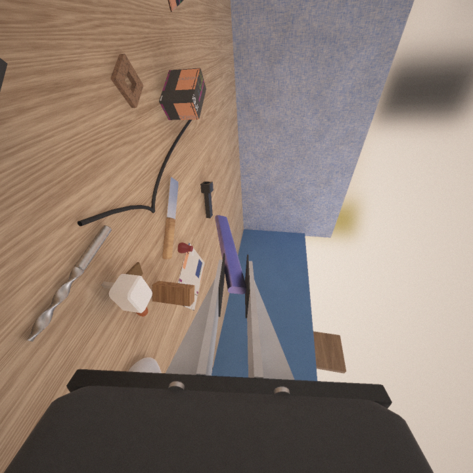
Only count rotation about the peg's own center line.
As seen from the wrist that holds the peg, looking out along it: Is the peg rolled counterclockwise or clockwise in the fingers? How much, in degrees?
16 degrees clockwise
